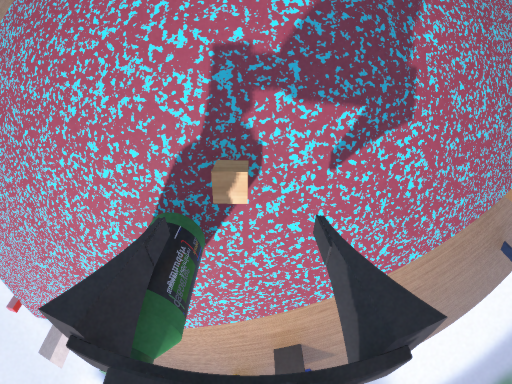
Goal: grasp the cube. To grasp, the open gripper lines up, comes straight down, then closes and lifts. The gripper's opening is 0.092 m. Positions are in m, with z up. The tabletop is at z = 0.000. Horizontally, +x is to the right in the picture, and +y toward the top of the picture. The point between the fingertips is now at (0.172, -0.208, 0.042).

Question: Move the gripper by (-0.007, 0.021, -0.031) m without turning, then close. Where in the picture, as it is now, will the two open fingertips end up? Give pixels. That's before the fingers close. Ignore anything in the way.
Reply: (168, 177) and (297, 173)

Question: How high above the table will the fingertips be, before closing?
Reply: 0.010 m

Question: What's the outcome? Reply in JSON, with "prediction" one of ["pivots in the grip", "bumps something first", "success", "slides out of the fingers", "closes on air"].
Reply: {"prediction": "success"}
